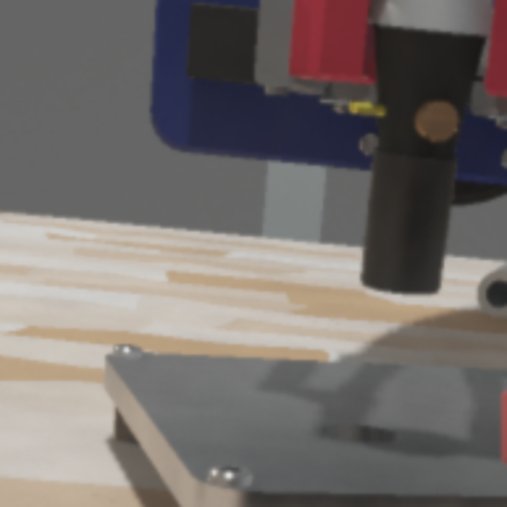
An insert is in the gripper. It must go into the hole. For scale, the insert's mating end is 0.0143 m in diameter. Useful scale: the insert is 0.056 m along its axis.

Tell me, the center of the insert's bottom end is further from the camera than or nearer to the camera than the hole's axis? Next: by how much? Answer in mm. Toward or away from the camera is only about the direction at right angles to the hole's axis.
Hard to tell from this view: probably between 17.0 mm nearer and 7.0 mm nearer. I'd look again from closer, or from another side.
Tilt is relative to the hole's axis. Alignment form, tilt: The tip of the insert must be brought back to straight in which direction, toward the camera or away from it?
The tip must be brought back 4.1° toward the camera.
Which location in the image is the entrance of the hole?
(361, 433)
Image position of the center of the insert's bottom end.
(399, 287)
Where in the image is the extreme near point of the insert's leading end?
(399, 294)
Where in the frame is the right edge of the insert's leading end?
(438, 291)
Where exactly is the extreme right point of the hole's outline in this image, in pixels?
(401, 437)
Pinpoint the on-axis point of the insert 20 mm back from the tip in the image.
(413, 170)
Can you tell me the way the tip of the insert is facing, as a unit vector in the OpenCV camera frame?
[-0.10, 0.92, 0.38]
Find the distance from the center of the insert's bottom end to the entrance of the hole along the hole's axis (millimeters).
28.7 mm
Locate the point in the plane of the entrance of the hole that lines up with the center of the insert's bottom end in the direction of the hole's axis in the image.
(382, 446)
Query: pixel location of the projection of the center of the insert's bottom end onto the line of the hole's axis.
(378, 279)
